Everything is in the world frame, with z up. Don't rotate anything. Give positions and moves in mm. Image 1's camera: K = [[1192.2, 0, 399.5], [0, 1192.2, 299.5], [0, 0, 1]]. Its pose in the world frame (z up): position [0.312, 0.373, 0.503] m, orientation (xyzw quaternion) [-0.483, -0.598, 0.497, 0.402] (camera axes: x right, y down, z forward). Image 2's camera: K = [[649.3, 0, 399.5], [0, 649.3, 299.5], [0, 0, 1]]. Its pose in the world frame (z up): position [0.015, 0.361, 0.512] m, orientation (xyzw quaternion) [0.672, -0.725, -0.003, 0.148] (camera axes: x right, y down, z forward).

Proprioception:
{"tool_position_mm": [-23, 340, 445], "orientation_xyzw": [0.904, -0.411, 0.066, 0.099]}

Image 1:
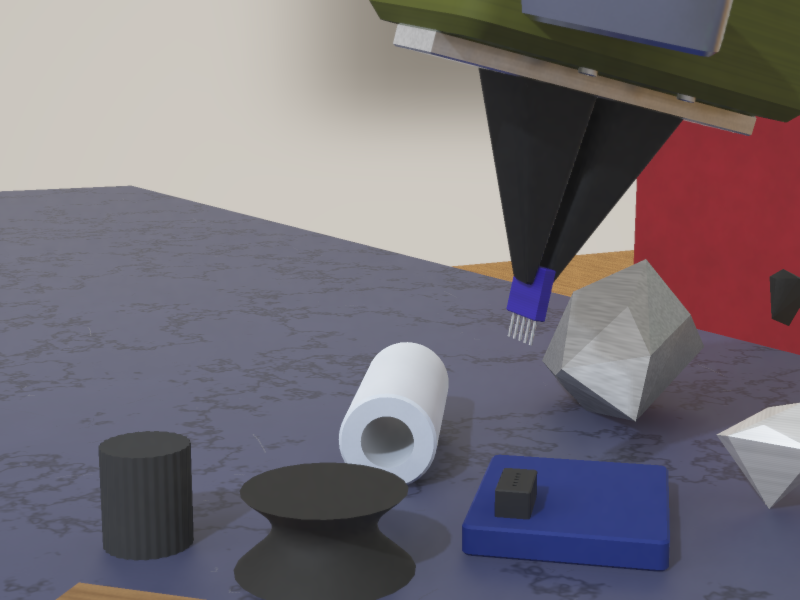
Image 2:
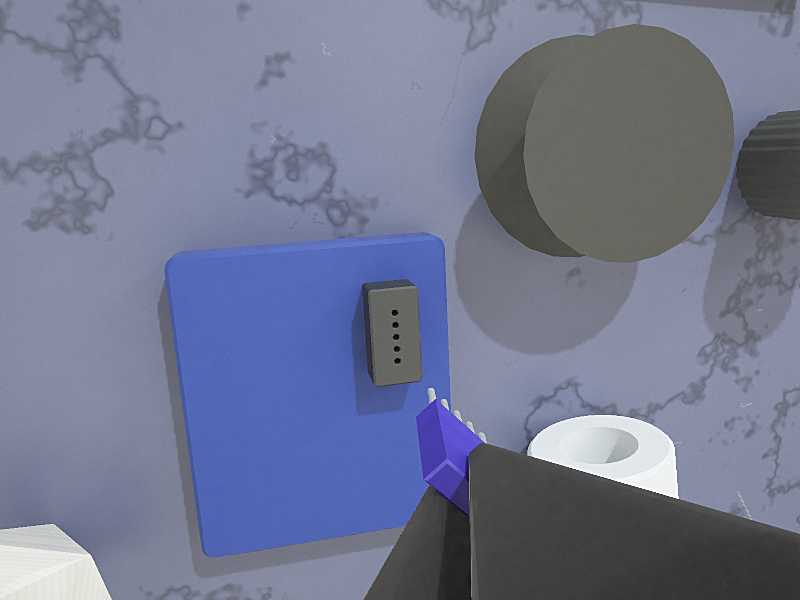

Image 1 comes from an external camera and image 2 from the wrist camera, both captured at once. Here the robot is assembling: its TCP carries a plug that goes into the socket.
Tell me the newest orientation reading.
[0.904, -0.411, 0.066, 0.099]
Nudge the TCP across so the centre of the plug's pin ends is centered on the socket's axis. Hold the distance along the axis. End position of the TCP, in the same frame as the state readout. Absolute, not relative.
[-23, 340, 445]
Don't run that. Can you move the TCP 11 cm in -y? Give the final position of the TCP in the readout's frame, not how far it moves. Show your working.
Now at [-23, 340, 445]
Move by [0, -110, 0]
x: -23 + 0 = -23
y: 340 - 110 = 230
z: 445 + 0 = 445
Answer: [-23, 230, 445]
